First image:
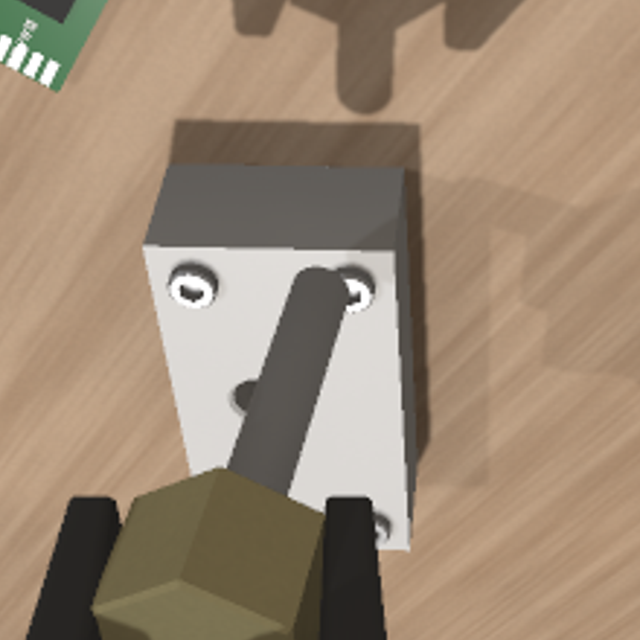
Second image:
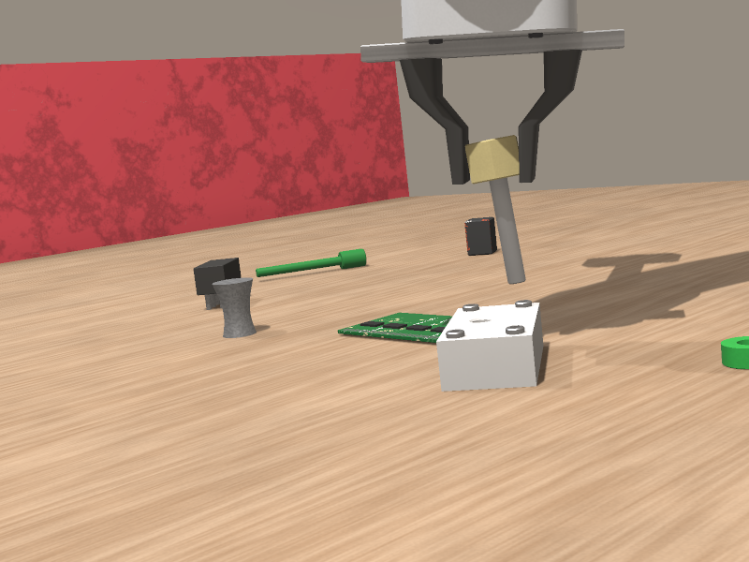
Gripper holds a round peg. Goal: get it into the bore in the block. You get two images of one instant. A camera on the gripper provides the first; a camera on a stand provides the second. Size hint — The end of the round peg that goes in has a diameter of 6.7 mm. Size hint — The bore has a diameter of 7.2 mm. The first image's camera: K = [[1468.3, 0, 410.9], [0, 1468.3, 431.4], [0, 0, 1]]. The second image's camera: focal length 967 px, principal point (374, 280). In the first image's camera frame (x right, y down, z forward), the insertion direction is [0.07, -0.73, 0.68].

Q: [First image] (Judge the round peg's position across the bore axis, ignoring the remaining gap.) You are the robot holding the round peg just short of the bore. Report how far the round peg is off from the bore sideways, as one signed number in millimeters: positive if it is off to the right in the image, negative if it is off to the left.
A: +5 mm
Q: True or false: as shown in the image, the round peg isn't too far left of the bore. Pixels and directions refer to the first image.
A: True
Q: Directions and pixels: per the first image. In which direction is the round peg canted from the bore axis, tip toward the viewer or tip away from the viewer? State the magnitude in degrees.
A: away, 1°
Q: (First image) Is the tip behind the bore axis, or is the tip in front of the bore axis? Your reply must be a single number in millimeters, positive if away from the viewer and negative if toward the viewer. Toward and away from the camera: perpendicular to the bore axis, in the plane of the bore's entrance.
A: -29
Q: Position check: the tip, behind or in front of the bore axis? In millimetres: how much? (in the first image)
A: in front, 29 mm
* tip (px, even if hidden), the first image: (322, 287)
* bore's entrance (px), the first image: (259, 401)
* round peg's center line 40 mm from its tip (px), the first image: (234, 550)
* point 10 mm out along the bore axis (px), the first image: (248, 457)
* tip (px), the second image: (517, 282)
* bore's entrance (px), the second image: (481, 320)
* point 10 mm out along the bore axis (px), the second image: (478, 291)
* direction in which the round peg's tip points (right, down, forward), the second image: [0.19, 0.98, 0.08]
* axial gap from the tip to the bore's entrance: 8 mm
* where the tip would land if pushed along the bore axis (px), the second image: (519, 303)
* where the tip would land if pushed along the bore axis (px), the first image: (329, 243)
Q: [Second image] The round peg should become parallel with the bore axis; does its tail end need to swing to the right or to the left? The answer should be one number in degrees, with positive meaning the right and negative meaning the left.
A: +5
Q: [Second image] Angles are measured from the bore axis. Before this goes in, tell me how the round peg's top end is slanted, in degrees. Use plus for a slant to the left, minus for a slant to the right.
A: +5°
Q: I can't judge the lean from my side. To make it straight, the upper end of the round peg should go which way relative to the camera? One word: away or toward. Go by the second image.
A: toward
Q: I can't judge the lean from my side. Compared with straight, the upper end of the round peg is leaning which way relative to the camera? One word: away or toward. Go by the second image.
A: away
